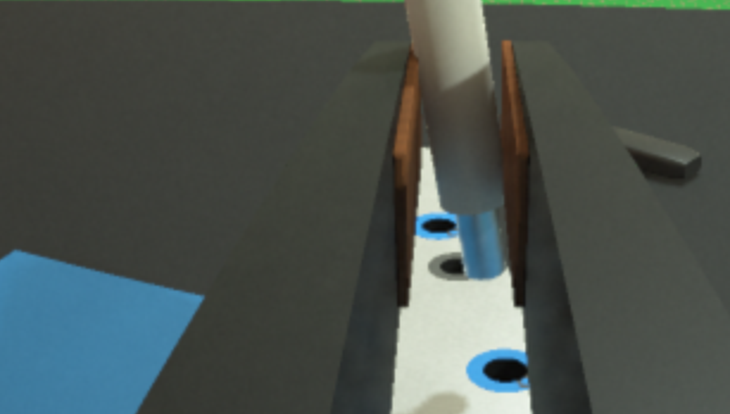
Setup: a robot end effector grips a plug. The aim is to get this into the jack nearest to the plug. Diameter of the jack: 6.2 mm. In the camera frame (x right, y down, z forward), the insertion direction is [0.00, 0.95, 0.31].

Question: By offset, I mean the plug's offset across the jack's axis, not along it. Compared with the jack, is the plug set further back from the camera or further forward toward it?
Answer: Further back

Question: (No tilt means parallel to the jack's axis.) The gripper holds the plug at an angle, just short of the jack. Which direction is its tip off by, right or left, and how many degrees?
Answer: Right, 8.4 degrees

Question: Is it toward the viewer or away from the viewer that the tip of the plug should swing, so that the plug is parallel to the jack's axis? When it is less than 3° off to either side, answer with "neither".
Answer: neither

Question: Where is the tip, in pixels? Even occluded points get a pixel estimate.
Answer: (486, 274)

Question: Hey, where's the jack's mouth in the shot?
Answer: (505, 370)

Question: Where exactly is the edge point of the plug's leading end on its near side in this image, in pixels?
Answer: (486, 282)

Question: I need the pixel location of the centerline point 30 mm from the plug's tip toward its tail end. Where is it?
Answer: (451, 55)

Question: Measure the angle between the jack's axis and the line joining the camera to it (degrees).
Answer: 55.5°

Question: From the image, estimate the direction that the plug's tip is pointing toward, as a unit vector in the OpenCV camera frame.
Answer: [0.15, 0.94, 0.31]

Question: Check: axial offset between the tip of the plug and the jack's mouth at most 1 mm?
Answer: No

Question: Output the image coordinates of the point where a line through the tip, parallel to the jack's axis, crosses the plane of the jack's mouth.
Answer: (485, 362)

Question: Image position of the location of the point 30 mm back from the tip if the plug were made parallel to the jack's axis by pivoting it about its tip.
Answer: (488, 52)

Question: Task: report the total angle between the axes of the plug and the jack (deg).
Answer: 8.5°
